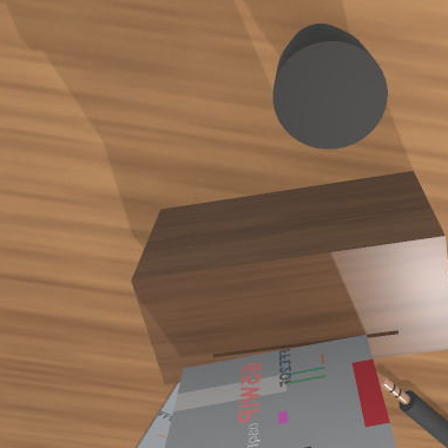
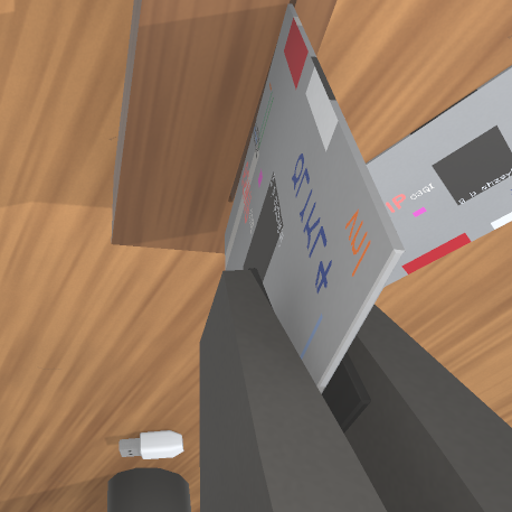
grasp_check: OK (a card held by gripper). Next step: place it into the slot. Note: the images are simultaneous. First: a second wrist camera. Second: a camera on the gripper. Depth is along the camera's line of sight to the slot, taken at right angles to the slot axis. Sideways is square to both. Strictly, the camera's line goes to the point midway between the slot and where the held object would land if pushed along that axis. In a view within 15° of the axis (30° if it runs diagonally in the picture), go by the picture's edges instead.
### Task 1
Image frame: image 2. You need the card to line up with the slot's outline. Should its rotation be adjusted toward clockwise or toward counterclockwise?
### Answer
It should be adjusted toward clockwise.

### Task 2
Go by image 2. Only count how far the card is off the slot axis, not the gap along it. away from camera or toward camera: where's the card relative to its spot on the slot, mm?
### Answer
away from camera, 7 mm

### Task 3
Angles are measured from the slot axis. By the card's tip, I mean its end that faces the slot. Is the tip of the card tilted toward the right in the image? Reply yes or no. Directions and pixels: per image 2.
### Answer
yes

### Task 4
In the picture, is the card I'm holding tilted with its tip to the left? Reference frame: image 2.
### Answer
No

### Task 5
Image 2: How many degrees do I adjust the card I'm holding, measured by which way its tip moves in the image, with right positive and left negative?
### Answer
-4.5°

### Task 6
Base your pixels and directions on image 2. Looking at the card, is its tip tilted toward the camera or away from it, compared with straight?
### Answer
away

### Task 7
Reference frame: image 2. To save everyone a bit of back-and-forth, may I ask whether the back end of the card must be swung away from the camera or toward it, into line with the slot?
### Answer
Away

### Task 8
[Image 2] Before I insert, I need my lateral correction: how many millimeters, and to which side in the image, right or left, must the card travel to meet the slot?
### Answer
5 mm, right

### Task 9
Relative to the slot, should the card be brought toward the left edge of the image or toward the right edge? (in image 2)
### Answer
It should be brought toward the right edge.

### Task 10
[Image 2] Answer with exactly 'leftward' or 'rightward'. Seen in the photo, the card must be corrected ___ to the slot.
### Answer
rightward
